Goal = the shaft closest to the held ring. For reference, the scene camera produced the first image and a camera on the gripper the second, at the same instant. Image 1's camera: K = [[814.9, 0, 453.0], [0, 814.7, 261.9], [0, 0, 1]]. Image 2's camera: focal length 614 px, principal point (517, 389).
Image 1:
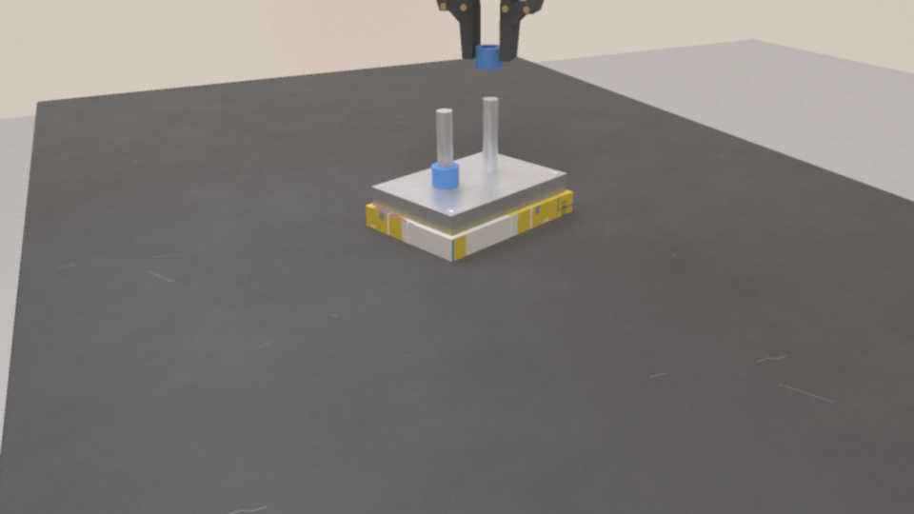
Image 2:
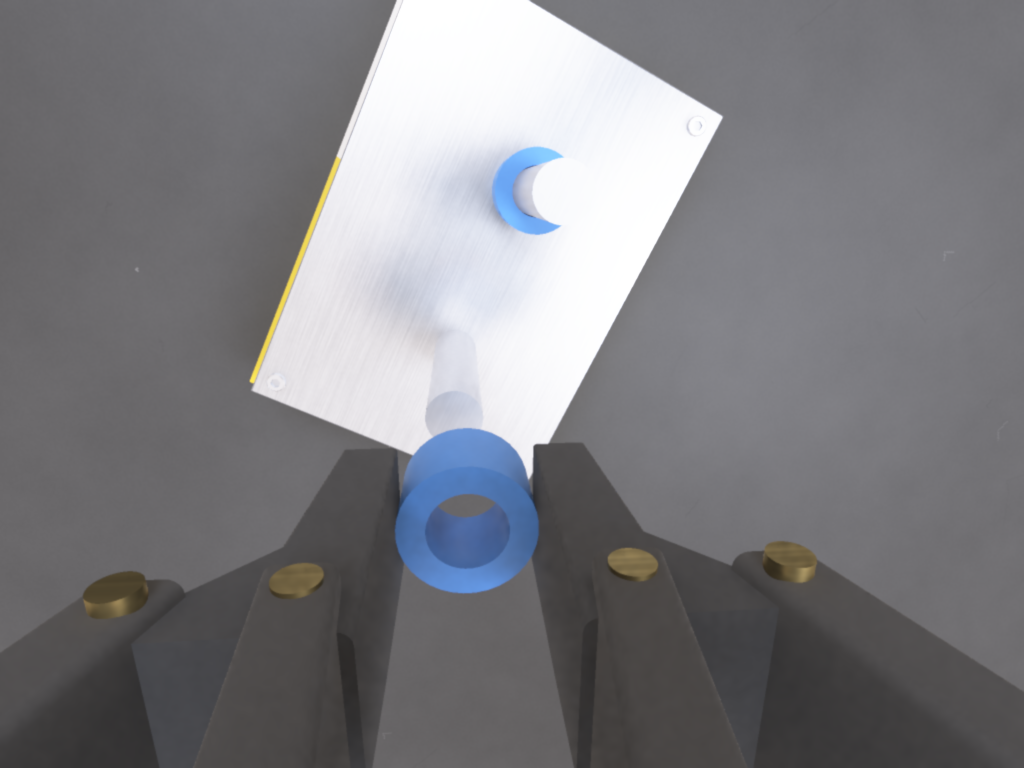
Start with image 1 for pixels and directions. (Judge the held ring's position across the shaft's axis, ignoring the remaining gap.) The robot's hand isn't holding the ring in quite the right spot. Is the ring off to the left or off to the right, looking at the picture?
It's off to the left.
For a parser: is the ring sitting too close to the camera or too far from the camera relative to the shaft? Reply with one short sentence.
It is too far from the camera.
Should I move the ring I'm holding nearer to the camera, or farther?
I should move it nearer.
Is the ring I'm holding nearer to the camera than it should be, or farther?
It's farther than it should be.
